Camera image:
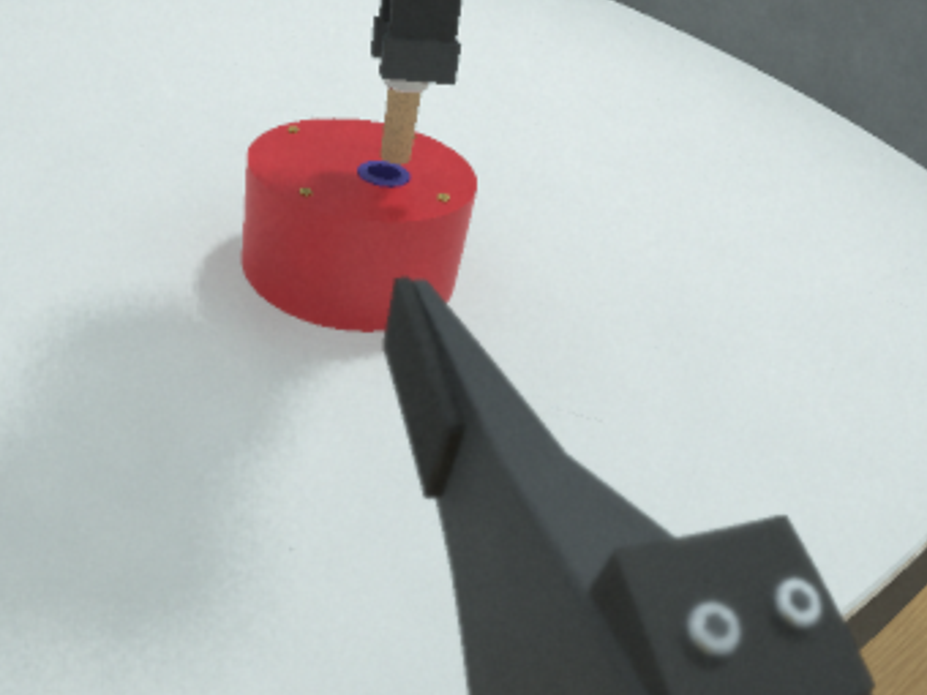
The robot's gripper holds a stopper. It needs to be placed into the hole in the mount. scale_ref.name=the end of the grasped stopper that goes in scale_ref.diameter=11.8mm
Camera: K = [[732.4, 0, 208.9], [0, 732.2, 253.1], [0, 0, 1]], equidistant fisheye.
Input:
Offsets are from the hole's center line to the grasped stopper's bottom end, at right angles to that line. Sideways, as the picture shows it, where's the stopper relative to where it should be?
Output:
Too far right

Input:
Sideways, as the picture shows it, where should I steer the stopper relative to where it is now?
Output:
Further left
